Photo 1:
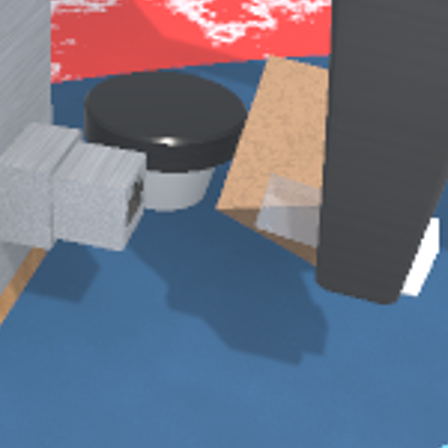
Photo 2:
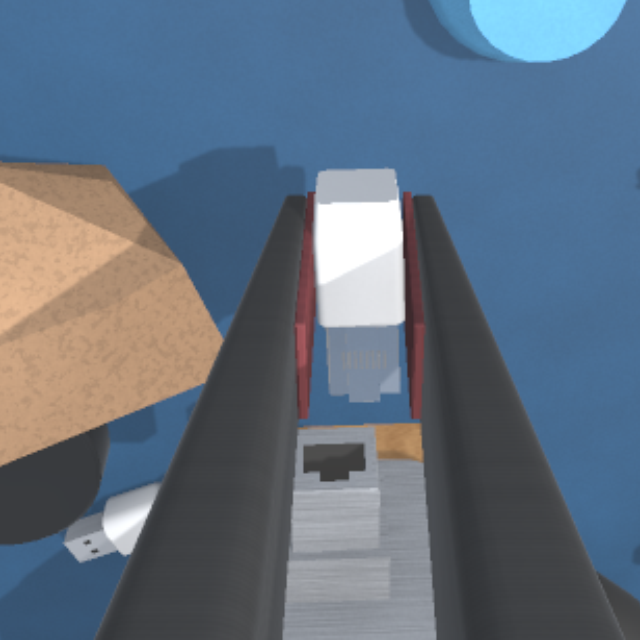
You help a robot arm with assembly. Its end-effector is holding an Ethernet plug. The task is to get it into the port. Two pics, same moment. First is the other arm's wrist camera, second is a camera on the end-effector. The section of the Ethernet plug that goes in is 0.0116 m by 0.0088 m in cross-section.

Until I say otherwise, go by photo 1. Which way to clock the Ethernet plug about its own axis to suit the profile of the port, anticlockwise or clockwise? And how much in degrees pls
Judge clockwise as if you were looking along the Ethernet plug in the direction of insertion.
3° anticlockwise

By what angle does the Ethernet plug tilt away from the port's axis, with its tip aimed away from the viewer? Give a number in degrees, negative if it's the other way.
-6

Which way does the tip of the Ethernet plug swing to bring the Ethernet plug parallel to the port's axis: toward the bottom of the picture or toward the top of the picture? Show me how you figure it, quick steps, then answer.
Tip at (262, 200)
30 mm back along its center line: (401, 248)
If it were straight, that would be at (406, 235)
The difference has a component of 14.1 px toward the bottom of the picture
At about 4.87 px/mm, that's 14.1 / 4.87 = 2.9 mm
Its tail end leans asin(2.9 / 30) = 6° that way, so its tip points toward the top of the picture
Answer: down

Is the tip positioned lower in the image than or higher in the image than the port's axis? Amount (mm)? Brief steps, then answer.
Tip at (262, 200), port at (135, 202)
Gap along the axis ≈ 28.1 mm
Pushed straight in, it lands at (130, 173)
Its miss has a component of 27.4 px toward the top of the picture
Scale that way ≈ 4.61 px/mm
Offset = 27.4 / 4.61 = 5.9 mm
Answer: 5.9 mm higher

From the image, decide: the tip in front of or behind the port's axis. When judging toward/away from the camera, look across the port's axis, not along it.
in front

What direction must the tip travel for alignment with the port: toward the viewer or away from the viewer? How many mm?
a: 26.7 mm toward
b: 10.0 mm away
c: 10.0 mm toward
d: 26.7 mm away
b
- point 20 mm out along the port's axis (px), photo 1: (224, 220)
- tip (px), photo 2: (364, 382)
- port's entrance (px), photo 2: (334, 457)
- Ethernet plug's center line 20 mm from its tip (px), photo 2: (360, 276)
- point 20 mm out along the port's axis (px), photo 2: (332, 377)
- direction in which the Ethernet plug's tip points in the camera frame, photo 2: [0.04, 0.94, 0.34]
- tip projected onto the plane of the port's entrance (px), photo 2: (364, 500)

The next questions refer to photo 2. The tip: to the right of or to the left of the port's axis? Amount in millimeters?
5.6 mm right

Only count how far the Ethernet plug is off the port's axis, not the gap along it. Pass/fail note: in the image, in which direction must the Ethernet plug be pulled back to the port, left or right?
Left
